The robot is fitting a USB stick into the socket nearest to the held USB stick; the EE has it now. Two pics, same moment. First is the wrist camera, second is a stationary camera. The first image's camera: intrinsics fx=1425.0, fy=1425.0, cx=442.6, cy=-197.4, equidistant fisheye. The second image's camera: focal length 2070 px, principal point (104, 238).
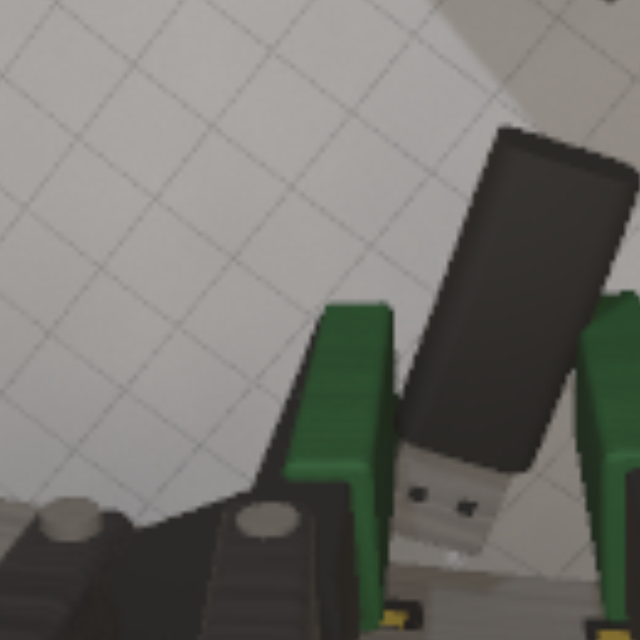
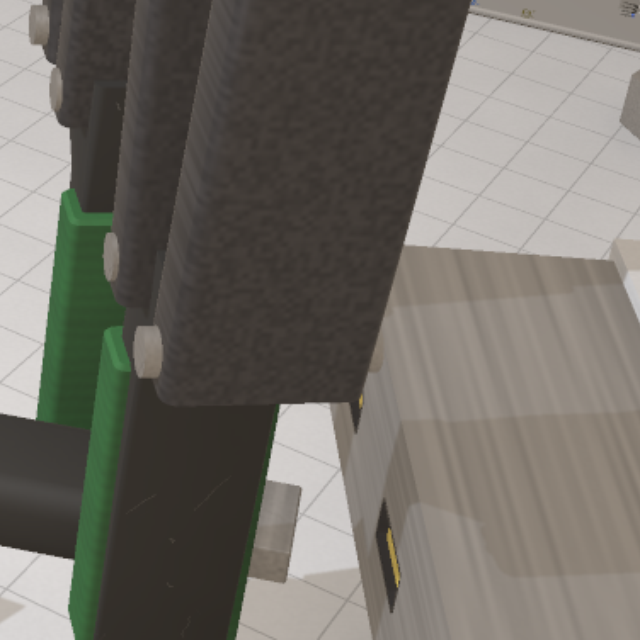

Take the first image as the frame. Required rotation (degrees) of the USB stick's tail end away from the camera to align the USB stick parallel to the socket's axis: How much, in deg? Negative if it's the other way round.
-1
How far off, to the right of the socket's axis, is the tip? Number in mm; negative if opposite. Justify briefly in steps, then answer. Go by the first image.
Tip at (425, 533), socket at (360, 609)
Gap along the axis ≈ 9.1 mm
Pushed straight in, it lands at (415, 602)
Its miss has a component of 52.9 px to the right
Scale that way ≈ 9.3 px/mm
Offset = 52.9 / 9.3 = 5.7 mm
Answer: +5.7
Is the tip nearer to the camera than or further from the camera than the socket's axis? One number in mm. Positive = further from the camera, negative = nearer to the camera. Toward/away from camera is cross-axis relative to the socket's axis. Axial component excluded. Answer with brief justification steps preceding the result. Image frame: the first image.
The first image: tip at (425, 533), socket at (360, 609)
The second image: tip at (294, 534), socket at (387, 554)
Let g be the gap along the axis, d the offset away from the first image's camera, and s the offset to the right in the first image
s ≈ 5.7 mm
In the first image it looks 9.2 mm out along the axis: 0.83 g + 0.56 d - 0.01 s = 9.2
In the second image it looks -1.5 mm across the axis (down is positive): 0.75 d - 0.66 s = -1.5
Solving: g = 9.1 mm, d = 3.0 mm
Answer: +3.0
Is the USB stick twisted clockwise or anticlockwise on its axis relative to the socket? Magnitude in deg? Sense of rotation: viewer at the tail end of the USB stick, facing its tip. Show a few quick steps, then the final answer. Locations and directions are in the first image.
Across its tip, its midline runs from (371, 518) to (478, 548)
Matched to the socket, that would run from (371, 518) to (478, 548)
So it's rolled about 0°
Answer: 0 degrees
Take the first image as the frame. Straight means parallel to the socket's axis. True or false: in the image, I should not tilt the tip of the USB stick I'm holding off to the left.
True
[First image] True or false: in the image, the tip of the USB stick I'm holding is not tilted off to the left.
False
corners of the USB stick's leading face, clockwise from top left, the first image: (372, 508), (478, 538), (478, 559), (370, 528)
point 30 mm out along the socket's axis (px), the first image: (391, 367)
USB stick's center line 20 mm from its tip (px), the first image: (486, 377)
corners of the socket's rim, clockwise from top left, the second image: (384, 499), (400, 576), (391, 612), (376, 534)
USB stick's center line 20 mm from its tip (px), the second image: (115, 500)
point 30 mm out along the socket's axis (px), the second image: (108, 536)
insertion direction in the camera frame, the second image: [0.99, 0.07, 0.07]
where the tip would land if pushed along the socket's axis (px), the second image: (376, 539)
